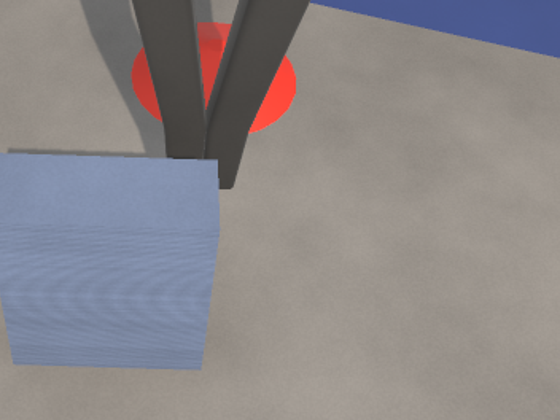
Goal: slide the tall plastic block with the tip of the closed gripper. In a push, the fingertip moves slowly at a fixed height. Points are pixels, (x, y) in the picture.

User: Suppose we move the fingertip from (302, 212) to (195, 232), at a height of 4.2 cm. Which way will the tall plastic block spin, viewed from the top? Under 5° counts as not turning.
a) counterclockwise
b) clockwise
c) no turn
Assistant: c
